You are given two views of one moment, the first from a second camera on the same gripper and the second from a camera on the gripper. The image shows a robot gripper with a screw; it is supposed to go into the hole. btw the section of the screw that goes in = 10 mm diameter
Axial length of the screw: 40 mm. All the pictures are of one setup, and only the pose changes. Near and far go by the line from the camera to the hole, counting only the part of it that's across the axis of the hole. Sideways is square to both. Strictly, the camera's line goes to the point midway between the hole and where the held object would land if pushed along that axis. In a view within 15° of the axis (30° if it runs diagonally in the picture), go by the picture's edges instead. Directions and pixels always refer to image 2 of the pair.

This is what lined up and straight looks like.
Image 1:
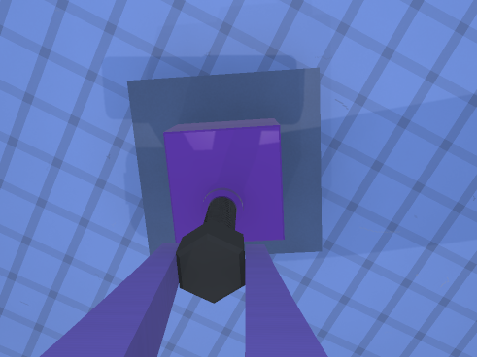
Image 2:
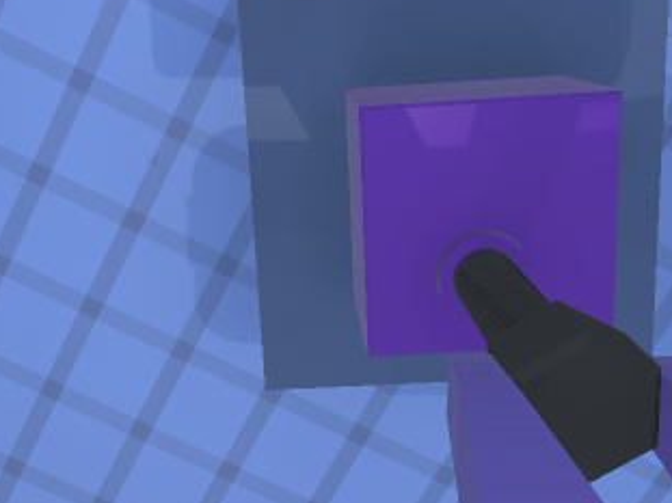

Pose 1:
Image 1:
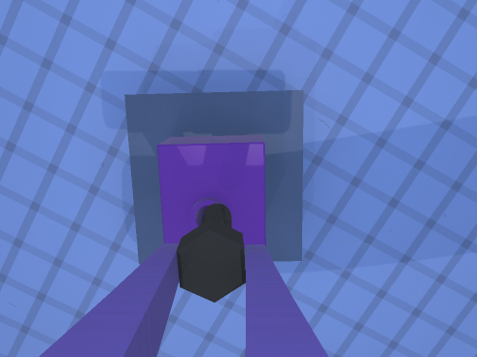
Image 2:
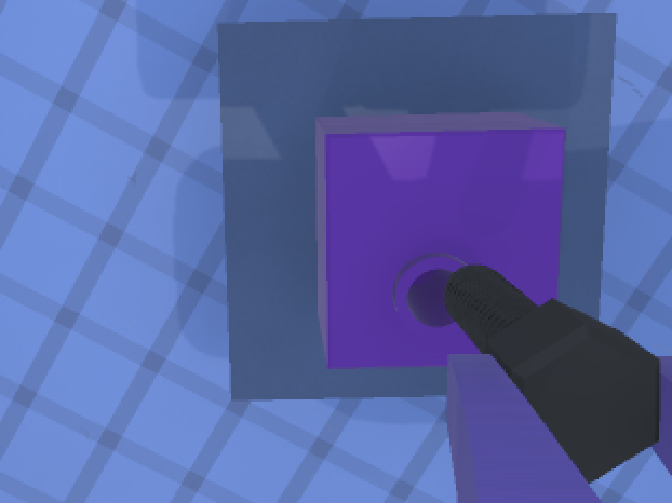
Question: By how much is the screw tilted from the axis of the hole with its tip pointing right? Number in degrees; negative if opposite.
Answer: -2
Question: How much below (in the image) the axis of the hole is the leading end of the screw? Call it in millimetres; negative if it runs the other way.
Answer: -3.8
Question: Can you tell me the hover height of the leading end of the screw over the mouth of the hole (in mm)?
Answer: 8.3 mm

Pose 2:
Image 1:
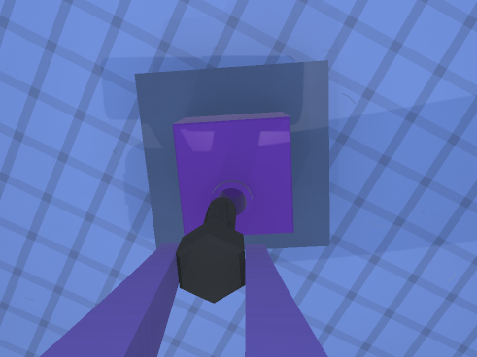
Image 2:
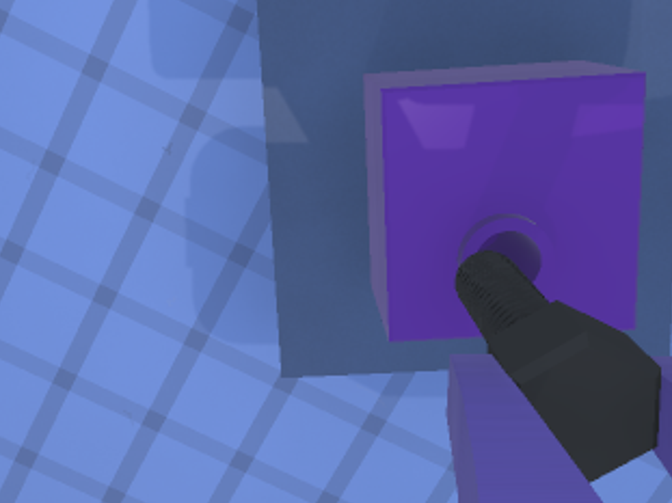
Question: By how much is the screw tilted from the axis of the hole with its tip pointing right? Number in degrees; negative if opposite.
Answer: 0
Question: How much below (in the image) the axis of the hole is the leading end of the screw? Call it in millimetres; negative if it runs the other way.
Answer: 2.7
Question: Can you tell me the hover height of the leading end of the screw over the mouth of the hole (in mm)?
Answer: 0.1 mm

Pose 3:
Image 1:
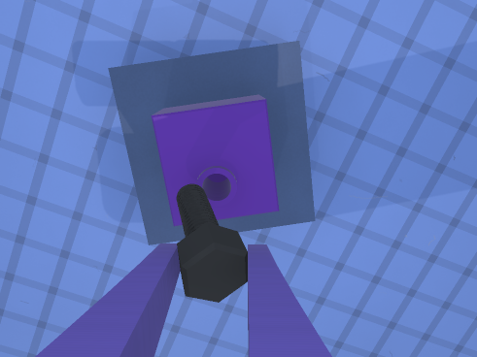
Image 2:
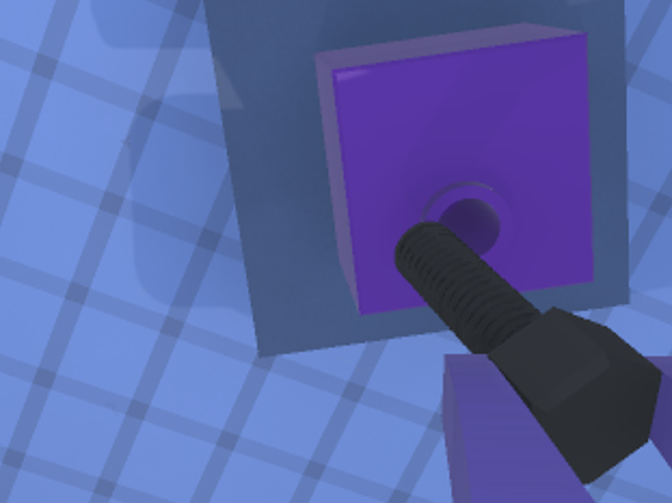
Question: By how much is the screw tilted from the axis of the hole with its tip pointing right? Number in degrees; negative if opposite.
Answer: -14
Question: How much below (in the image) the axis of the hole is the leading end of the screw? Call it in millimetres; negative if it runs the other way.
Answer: 1.2
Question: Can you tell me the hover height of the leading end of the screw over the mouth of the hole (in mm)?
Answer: 5.5 mm

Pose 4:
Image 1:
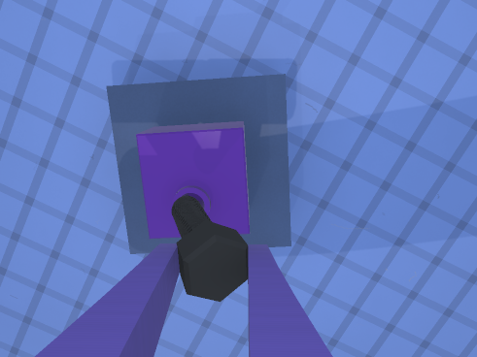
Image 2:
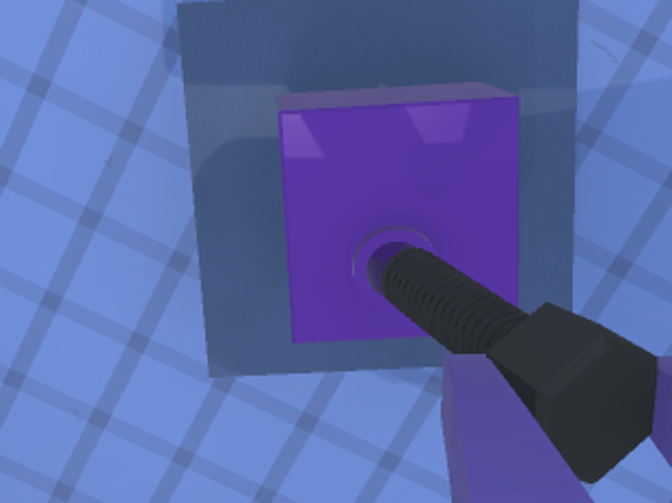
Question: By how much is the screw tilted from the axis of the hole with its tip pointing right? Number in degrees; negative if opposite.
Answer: -18
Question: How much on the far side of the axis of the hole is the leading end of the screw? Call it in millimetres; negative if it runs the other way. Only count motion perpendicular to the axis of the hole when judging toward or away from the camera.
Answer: -2.7
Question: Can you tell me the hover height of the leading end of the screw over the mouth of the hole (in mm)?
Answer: 11.3 mm
